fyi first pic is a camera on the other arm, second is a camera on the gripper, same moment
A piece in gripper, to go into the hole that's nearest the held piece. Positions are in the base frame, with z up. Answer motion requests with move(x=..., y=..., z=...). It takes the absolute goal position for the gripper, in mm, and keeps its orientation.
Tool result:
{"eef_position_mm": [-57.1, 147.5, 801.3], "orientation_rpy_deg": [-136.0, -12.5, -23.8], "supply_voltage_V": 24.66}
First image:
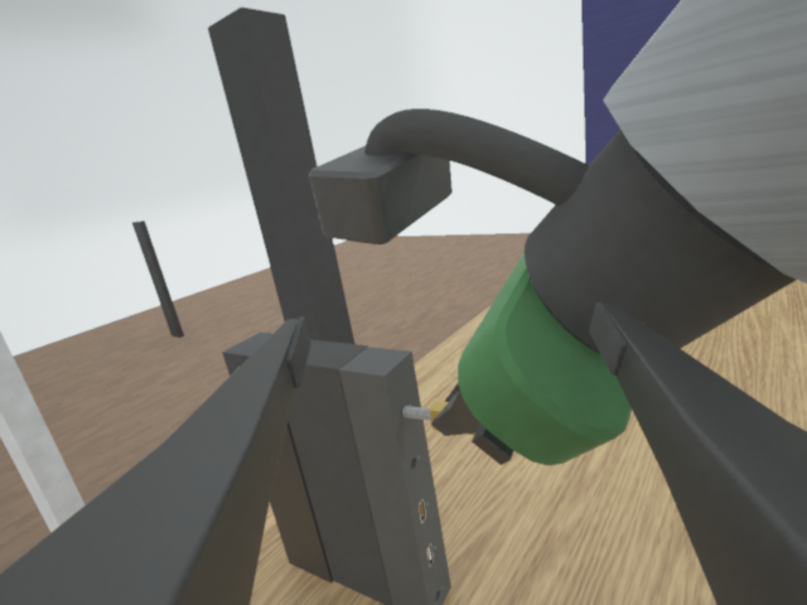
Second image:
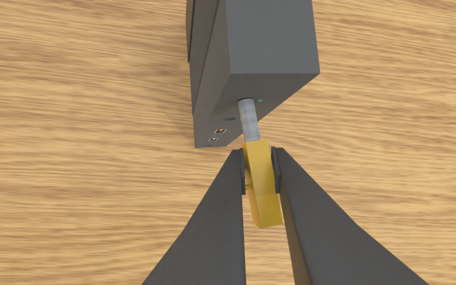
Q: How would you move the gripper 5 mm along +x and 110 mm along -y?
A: move(x=-52.1, y=37.5, z=801.3)

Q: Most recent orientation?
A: [-136.0, -12.5, -23.8]
